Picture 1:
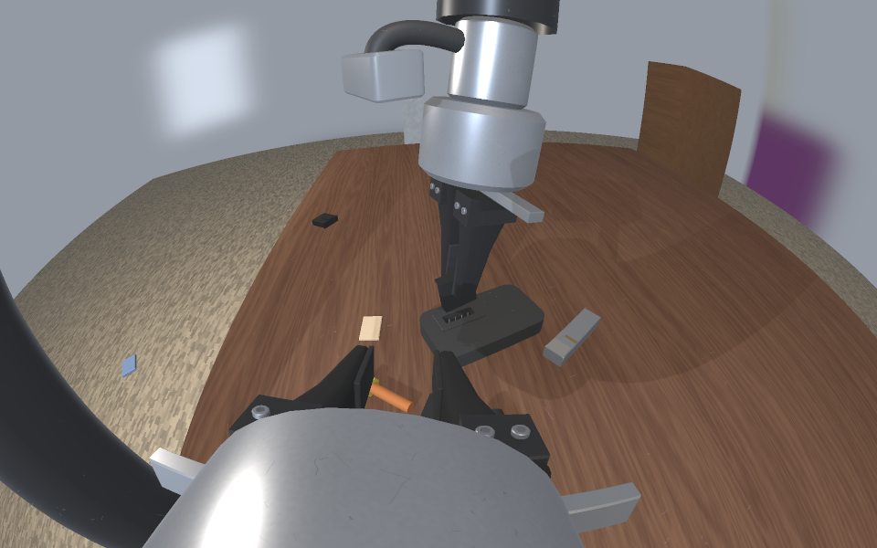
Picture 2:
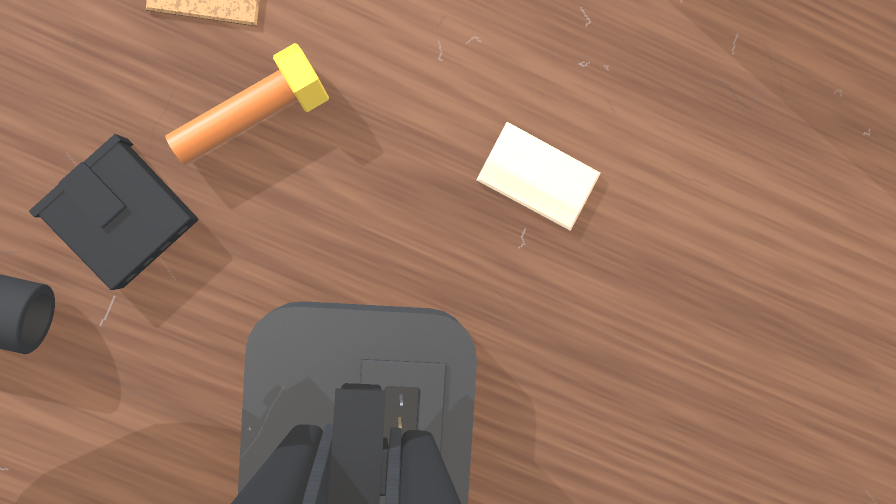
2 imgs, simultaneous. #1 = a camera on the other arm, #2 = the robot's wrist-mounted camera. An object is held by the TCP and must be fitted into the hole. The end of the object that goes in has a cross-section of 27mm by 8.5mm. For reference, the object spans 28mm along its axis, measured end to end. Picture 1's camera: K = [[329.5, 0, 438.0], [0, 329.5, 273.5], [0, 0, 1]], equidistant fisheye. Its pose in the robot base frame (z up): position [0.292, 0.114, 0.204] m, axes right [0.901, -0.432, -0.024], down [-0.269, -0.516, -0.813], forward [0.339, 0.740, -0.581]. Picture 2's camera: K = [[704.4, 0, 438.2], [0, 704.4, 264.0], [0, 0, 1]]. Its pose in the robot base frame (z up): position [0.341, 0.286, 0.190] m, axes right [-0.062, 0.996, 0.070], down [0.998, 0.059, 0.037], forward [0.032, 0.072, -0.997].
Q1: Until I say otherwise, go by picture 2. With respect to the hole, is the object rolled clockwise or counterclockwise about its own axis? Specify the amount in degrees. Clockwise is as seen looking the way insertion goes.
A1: 0 degrees
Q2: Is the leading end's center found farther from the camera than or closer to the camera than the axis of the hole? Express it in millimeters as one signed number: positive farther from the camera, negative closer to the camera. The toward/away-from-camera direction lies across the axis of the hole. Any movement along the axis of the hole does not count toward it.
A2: -5.1
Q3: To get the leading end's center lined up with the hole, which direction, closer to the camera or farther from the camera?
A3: Farther
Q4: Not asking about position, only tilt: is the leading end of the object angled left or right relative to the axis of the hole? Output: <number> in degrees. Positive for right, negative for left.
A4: -1
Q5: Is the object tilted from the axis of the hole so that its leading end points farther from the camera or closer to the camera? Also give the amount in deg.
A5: Farther, 8 degrees
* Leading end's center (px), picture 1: (459, 302)
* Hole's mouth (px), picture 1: (458, 314)
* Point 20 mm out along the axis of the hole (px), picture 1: (459, 296)
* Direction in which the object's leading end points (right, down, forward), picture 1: [0.16, 0.78, 0.61]
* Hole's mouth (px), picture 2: (399, 441)
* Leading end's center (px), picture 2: (358, 447)
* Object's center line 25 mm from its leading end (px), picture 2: (356, 469)
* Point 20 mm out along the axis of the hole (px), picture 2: (400, 467)
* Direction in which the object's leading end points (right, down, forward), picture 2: [-0.10, 0.10, 0.99]
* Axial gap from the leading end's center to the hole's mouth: 22.5 mm
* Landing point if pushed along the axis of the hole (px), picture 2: (362, 420)
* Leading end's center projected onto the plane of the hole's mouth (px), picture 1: (458, 323)
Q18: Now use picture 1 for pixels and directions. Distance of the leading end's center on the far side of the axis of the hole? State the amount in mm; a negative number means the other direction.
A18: -10.7
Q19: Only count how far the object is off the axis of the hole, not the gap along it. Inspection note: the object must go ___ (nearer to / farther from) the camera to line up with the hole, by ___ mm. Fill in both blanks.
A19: Farther from, 10.7 mm
